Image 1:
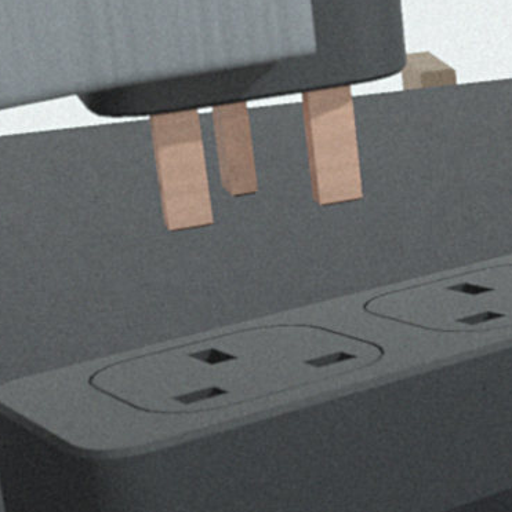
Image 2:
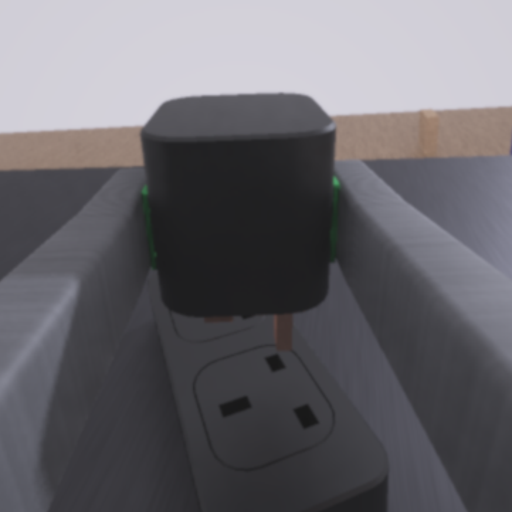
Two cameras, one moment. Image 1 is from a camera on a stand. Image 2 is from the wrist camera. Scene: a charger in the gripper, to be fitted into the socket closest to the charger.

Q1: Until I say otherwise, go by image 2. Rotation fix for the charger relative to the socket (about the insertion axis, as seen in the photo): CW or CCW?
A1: CCW

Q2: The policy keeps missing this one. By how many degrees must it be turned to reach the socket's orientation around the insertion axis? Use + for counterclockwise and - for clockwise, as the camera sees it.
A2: 18°

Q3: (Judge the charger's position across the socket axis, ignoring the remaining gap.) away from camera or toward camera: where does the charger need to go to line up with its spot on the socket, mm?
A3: toward camera, 5.7 mm

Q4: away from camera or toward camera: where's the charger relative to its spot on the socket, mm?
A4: away from camera, 5.7 mm

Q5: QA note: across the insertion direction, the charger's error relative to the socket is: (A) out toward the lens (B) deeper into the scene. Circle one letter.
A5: B

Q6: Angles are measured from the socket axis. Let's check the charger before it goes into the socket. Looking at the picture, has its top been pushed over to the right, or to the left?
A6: Right

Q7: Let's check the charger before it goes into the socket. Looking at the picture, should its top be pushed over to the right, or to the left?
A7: Left

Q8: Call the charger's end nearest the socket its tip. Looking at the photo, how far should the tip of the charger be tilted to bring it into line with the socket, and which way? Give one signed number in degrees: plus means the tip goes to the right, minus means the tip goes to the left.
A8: 4°

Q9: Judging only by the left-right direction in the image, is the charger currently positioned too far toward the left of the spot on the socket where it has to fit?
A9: Yes
